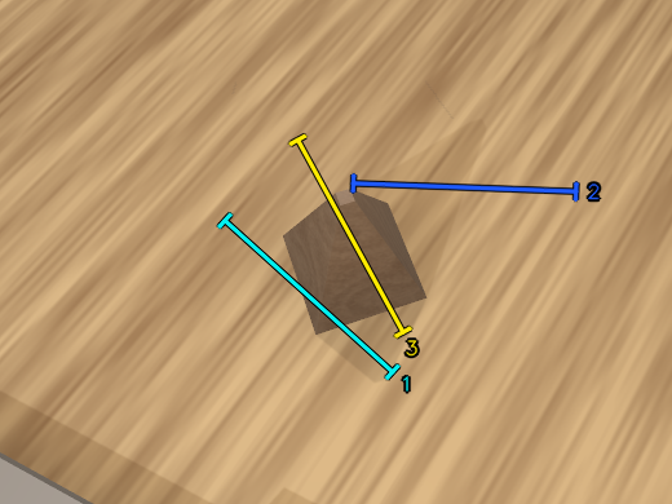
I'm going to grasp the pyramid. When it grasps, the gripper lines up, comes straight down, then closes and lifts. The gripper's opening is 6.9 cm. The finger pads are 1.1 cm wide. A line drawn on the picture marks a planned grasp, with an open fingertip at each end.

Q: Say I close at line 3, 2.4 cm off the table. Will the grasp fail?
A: No.
